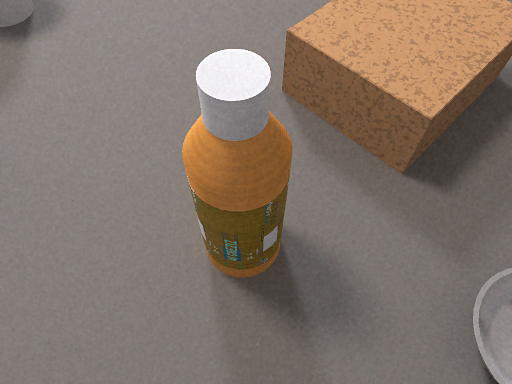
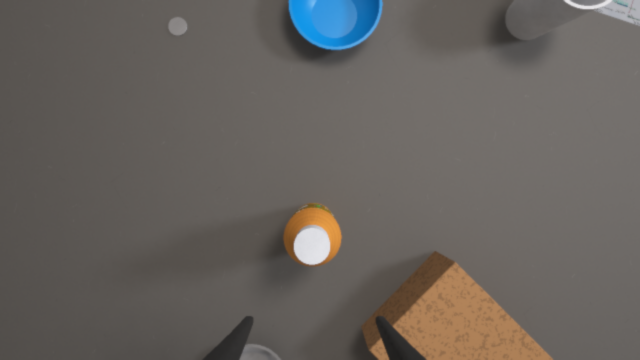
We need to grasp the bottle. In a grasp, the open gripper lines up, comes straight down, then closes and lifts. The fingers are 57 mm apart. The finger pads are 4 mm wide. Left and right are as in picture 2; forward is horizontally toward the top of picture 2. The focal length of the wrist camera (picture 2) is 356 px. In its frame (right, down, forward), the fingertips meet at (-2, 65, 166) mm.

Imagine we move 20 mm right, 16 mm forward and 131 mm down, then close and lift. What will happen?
A finger hits the bottle on the way in.
